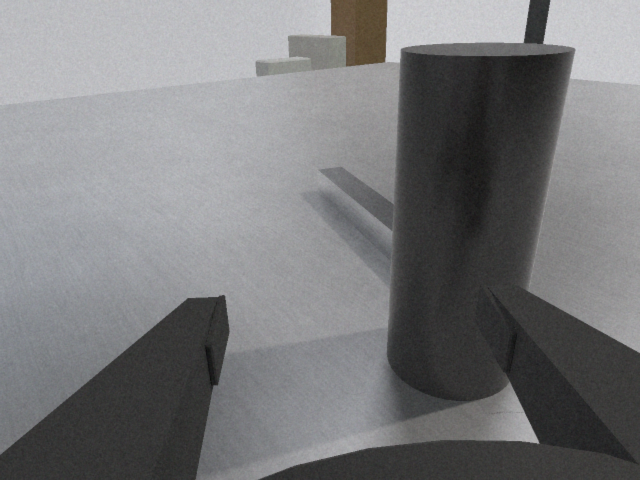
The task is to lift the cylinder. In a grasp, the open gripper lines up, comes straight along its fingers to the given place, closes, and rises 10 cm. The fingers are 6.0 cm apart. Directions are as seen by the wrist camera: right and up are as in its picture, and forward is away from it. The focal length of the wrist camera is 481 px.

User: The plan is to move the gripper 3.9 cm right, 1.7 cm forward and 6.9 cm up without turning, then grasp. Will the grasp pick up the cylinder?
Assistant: Yes.

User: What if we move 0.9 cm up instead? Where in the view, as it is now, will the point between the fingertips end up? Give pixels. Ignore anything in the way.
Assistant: (352, 271)

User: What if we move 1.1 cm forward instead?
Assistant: (350, 302)

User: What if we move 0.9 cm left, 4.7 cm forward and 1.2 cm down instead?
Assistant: (315, 322)

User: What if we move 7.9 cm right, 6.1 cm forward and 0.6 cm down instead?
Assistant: (557, 300)

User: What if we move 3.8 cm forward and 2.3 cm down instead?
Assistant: (344, 364)

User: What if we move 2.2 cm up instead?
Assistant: (352, 215)
